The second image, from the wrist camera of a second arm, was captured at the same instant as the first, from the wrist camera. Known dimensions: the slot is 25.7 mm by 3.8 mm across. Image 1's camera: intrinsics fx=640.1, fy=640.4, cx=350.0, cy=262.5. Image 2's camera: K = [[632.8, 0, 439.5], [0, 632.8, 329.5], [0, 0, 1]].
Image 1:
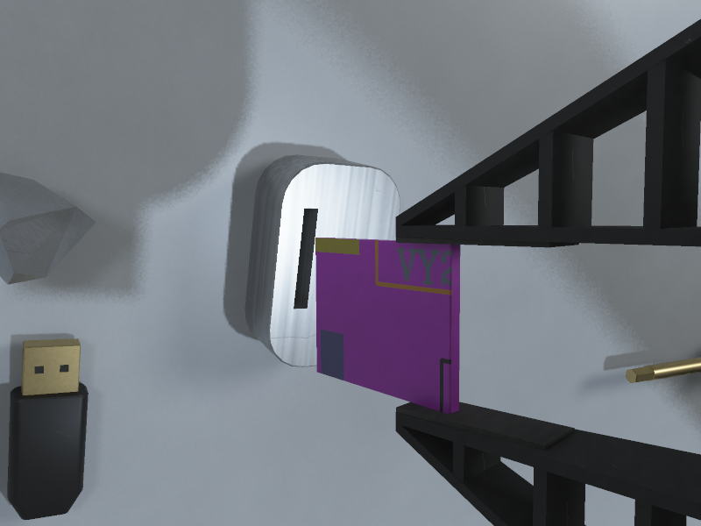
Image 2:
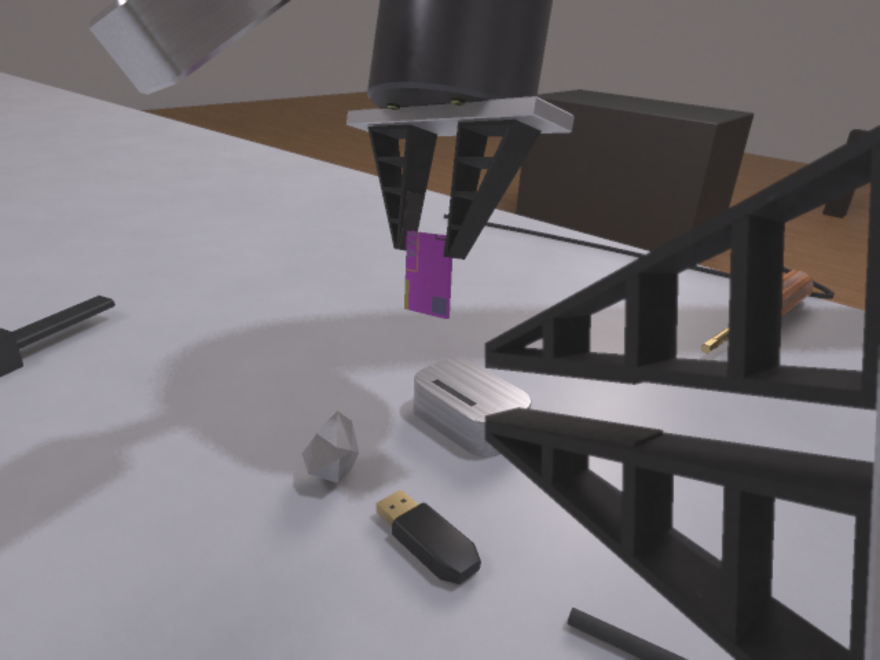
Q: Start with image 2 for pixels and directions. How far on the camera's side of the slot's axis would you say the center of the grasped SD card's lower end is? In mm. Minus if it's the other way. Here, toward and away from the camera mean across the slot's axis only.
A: 10.4

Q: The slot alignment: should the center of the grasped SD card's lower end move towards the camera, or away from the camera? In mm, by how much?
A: 10.4 mm away

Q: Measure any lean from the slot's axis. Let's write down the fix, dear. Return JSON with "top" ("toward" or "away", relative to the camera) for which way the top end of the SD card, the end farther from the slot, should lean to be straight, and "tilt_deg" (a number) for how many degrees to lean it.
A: {"top": "toward", "tilt_deg": 15}

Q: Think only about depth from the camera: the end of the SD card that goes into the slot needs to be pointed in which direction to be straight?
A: Away from the camera
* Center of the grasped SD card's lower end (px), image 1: [320, 304]
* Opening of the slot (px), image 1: [305, 259]
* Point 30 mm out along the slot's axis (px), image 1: [364, 293]
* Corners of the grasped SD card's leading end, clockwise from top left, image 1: [314, 237], [324, 237], [325, 370], [316, 371]
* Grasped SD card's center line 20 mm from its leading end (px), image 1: [396, 318]
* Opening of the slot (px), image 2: [453, 392]
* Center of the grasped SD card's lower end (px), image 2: [426, 313]
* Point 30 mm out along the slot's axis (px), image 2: [458, 333]
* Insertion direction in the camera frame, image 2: [-0.05, 0.89, 0.46]
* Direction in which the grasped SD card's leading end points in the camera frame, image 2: [-0.05, 0.97, 0.22]
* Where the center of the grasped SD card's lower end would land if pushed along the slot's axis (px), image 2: [421, 403]
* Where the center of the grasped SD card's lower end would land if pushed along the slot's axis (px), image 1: [241, 249]

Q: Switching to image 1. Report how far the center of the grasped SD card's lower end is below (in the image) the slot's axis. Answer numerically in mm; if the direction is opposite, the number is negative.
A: -4.5

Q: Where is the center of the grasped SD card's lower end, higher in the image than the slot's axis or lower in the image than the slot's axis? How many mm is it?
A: 4.5 mm higher

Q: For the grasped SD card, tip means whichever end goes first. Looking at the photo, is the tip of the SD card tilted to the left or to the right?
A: To the left.

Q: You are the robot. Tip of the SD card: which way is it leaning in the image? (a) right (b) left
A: b
